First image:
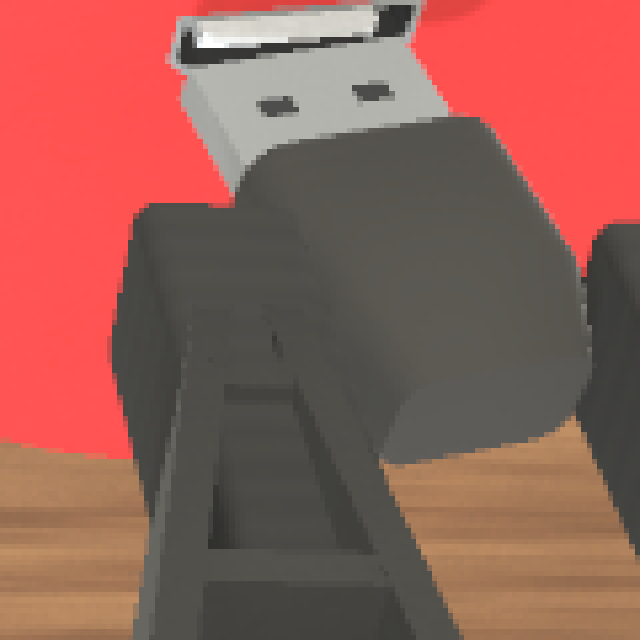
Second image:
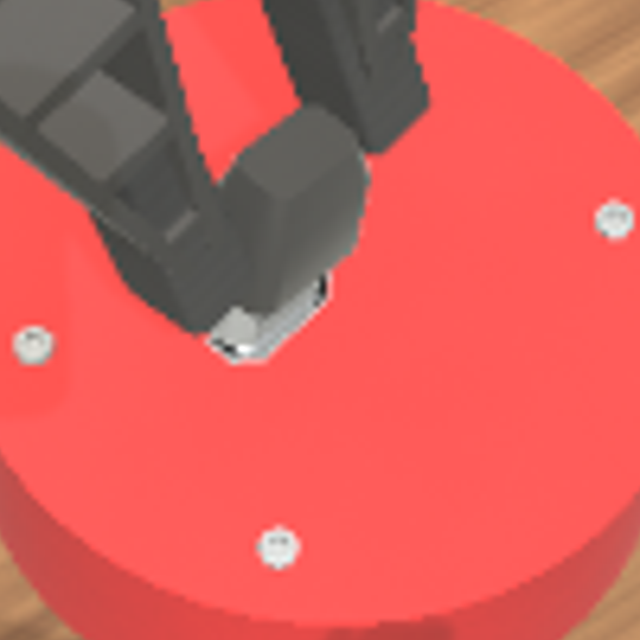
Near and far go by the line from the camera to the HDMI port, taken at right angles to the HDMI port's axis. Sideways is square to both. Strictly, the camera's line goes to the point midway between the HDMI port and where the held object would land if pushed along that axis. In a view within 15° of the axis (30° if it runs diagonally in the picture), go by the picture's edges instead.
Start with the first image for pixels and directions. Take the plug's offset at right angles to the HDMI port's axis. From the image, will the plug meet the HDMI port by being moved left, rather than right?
No
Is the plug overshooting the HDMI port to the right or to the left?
left
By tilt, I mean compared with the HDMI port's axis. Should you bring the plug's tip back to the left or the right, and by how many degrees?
The right, 6°
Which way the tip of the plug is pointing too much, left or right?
It points too much to the left.
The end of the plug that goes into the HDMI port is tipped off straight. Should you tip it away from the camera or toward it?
away
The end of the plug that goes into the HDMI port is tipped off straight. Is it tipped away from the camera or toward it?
toward
